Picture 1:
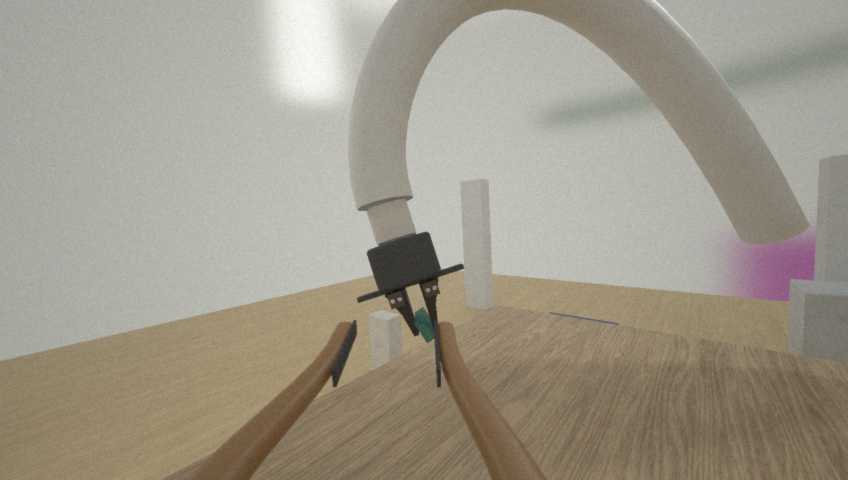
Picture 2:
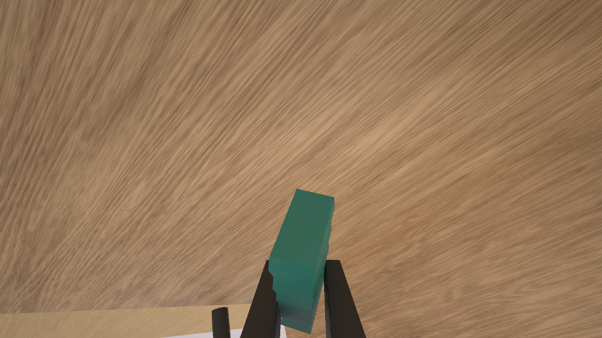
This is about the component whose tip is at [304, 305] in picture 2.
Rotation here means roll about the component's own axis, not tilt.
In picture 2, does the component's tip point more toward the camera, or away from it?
Away
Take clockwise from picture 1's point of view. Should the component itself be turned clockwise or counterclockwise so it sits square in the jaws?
Clockwise
